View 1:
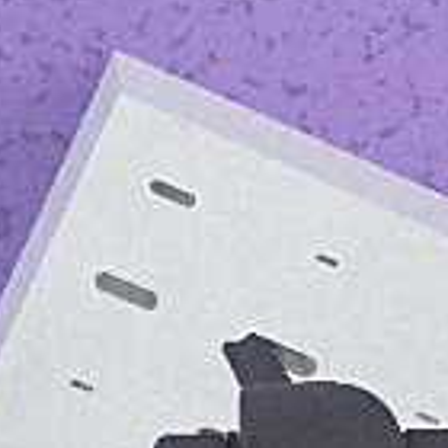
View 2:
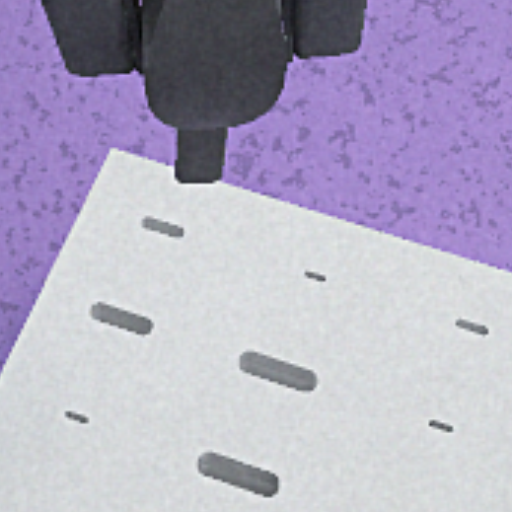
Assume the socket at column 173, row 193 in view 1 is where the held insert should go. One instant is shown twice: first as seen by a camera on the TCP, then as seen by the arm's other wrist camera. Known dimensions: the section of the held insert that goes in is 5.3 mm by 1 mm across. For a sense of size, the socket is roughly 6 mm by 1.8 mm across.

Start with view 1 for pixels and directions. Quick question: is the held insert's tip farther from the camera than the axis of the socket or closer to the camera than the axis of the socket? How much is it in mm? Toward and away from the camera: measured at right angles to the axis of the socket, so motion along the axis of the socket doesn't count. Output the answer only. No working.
10.0 mm farther
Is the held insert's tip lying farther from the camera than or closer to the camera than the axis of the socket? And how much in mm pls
10.0 mm farther
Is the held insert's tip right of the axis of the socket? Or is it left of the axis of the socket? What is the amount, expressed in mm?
3.6 mm right
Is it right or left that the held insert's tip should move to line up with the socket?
left
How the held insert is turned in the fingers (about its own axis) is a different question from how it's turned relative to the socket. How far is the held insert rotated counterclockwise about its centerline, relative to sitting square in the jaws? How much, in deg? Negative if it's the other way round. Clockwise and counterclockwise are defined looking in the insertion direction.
0
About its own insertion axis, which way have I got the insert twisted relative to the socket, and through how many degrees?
Counterclockwise, through 25 degrees.
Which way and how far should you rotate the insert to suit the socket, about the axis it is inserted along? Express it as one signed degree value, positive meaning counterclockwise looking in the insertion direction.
-25°
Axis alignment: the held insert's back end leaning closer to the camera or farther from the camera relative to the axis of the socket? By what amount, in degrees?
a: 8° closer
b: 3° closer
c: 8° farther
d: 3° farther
d
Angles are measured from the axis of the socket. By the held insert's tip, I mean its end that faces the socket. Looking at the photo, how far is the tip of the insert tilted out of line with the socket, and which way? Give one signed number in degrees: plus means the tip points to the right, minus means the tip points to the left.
-5°
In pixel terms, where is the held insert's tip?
[244, 343]
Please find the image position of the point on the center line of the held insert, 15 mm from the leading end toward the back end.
[276, 404]
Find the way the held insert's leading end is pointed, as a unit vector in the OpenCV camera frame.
[-0.13, -0.25, 0.96]
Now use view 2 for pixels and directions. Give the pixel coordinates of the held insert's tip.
[198, 179]
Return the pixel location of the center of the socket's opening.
[162, 227]
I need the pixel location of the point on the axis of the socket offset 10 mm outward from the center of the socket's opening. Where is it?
[155, 190]
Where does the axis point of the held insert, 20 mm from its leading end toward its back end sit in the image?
[206, 84]
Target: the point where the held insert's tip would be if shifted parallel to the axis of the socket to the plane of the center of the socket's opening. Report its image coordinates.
[212, 285]
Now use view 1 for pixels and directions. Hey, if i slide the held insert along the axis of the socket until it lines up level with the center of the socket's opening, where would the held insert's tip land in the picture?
[221, 263]
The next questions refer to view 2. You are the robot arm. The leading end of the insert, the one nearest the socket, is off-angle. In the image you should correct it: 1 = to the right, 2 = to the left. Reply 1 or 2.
1
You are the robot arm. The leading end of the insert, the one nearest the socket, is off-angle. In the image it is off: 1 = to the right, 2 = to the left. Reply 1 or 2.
2
